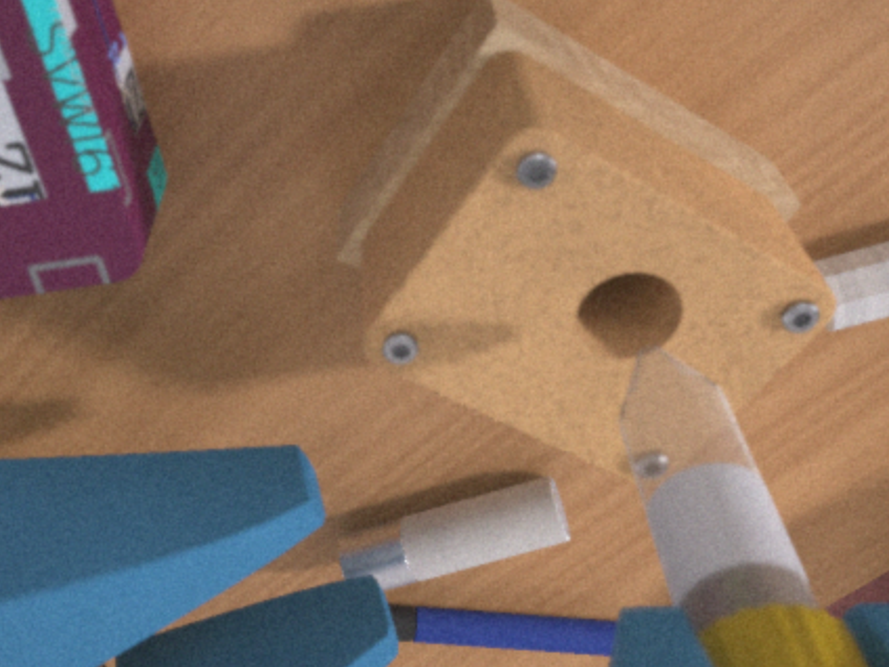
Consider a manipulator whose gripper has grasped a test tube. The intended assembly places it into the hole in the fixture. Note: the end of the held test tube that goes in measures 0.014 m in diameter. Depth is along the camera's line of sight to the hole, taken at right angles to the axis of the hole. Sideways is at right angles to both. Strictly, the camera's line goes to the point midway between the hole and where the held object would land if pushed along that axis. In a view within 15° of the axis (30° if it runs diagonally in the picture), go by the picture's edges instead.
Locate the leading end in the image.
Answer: (650,354)
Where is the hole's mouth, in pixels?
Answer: (629,316)
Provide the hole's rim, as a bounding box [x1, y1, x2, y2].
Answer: [575, 272, 683, 358]
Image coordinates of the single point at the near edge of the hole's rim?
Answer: (613,276)
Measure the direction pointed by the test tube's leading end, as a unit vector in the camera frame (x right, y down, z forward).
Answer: [-0.02, -0.54, 0.84]
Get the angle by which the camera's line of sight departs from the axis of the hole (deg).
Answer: 39
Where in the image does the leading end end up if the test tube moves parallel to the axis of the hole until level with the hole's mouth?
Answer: (634,314)
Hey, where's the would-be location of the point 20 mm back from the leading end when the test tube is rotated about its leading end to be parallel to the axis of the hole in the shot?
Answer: (688,455)
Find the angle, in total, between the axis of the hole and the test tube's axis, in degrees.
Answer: 0
